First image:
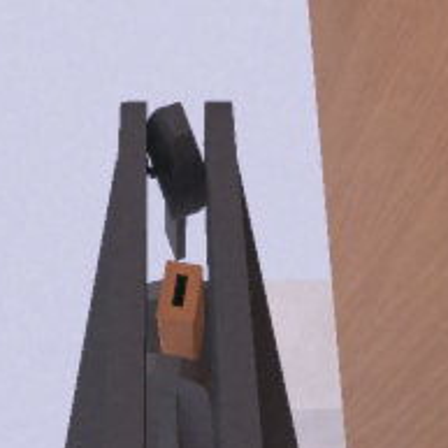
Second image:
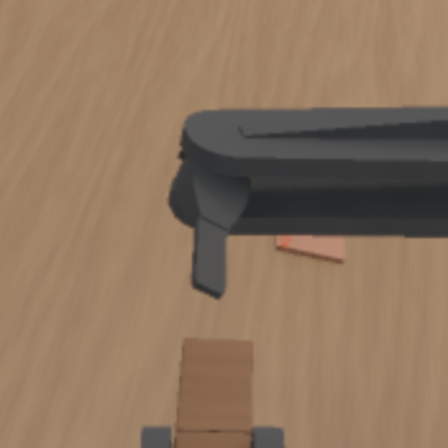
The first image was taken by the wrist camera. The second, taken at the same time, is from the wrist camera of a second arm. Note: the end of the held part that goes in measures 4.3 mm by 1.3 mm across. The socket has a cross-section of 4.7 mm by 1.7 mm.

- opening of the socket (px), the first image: (179, 290)
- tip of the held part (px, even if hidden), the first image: (175, 247)
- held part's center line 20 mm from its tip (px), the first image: (176, 184)
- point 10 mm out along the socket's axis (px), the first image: (177, 264)
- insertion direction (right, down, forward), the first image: [0.03, 0.57, 0.82]
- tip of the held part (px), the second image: (208, 291)
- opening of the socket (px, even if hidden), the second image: (217, 356)
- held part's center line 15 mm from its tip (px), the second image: (210, 226)
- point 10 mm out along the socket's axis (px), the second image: (220, 304)
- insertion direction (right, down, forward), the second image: [-0.04, 0.58, -0.81]
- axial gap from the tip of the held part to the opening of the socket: 11.8 mm
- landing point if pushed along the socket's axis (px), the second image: (204, 352)
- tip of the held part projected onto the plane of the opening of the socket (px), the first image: (177, 278)

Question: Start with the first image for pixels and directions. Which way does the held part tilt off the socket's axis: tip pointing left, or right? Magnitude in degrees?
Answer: 2° left

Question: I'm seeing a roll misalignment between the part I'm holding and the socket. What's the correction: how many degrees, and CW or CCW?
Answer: 29° CW

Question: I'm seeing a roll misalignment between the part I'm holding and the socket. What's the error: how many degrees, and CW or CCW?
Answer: 29° CCW

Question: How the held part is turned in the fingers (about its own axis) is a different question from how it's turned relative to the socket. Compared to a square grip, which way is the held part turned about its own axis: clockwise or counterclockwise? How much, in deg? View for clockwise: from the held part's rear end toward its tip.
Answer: 18° counterclockwise

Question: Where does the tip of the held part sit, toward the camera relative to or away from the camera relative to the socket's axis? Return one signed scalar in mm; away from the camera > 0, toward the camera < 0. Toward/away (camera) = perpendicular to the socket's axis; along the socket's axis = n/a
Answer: +1.7

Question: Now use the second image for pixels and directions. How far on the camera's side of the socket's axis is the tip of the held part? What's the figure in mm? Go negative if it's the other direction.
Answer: +0.6
